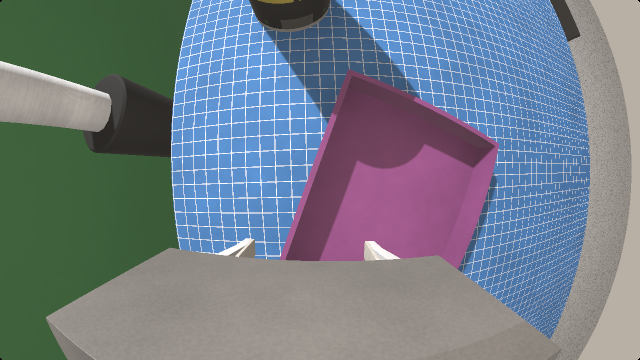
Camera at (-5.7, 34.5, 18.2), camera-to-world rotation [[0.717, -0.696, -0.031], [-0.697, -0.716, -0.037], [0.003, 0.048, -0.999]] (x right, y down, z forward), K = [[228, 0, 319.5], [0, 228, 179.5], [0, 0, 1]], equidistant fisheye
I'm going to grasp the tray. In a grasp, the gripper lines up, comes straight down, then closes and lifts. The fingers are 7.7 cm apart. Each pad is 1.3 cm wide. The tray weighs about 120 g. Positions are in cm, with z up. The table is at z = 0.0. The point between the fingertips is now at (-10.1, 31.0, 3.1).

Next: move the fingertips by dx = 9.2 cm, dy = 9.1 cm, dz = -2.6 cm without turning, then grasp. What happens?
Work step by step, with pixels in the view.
Open fingertips: (267, 79) and (360, 79)
Their height above the table: 0.5 cm
Way in: a finger hits the tray at (366, 76).
Answer: A finger hits the tray on the way in.

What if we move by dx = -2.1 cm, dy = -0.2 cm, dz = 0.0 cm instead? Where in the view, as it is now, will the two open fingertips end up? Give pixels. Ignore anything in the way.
(239, 266) and (344, 270)

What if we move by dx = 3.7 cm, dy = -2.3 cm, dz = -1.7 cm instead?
(315, 230) and (412, 228)

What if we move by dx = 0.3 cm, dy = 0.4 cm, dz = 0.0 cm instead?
(253, 240) and (363, 242)
